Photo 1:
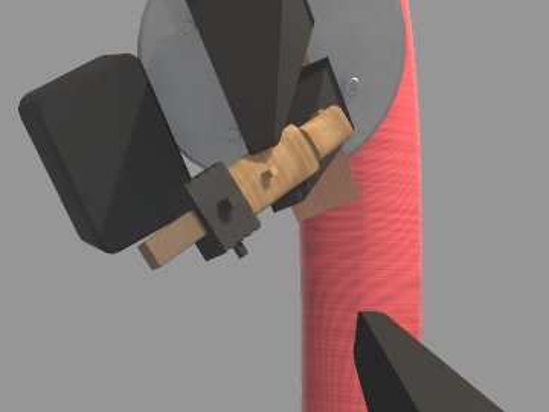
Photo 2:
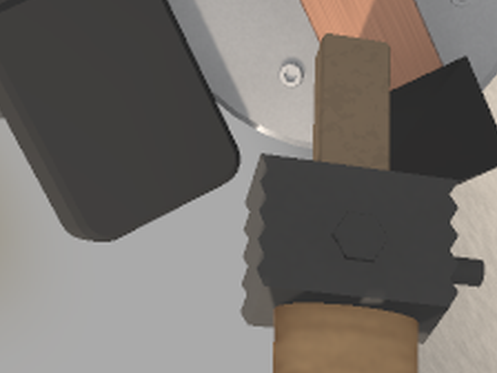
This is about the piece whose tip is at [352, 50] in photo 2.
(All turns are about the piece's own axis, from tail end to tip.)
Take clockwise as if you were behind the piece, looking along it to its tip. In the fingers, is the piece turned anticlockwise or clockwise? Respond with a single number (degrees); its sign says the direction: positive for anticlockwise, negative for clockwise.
-15

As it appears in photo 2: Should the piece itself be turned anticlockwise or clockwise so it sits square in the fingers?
Anticlockwise
